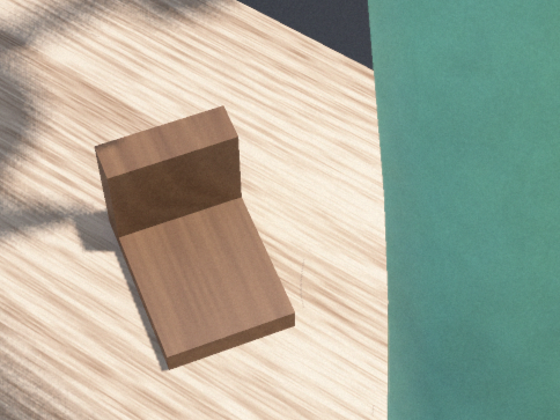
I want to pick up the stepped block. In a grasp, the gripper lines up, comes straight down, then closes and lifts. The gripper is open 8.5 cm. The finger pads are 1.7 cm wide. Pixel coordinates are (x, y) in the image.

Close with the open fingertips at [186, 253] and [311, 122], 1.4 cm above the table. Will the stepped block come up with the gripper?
No
